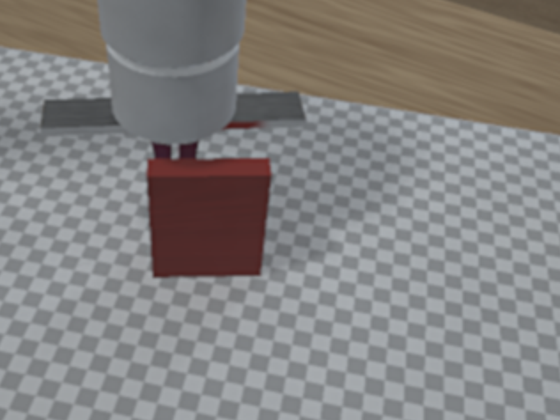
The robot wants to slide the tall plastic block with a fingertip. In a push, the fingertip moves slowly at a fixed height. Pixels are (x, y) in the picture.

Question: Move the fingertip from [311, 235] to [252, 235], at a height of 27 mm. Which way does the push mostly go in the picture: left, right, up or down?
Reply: left

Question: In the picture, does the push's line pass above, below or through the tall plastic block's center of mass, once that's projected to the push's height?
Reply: Through it

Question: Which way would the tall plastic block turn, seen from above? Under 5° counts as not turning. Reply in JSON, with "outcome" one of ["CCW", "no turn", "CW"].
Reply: {"outcome": "no turn"}
